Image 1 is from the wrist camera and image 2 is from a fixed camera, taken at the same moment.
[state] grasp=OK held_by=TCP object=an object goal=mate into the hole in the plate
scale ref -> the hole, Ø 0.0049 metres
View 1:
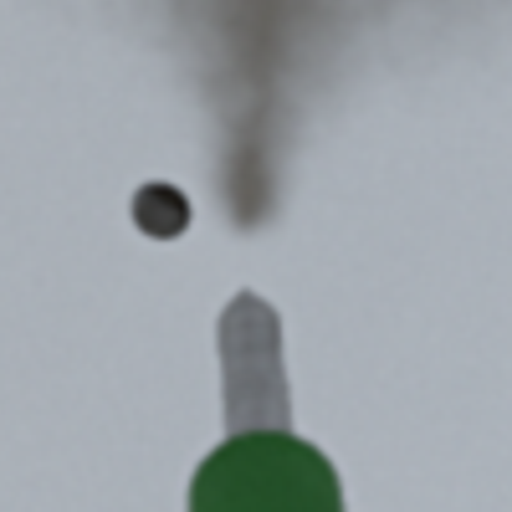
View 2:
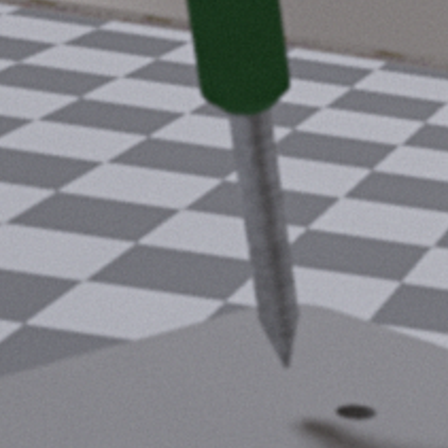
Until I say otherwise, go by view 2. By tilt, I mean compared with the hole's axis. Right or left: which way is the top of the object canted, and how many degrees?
Left, 10 degrees
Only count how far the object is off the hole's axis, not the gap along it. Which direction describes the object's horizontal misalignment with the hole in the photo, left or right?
Left
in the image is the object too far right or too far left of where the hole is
too far left
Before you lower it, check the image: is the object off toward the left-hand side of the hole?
Yes
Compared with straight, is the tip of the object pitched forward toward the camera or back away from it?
The tip is pitched back away from the camera.
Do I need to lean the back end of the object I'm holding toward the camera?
No.
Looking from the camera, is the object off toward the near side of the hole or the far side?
Near side
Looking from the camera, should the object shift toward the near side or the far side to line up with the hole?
Far side
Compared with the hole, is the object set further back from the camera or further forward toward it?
Further forward
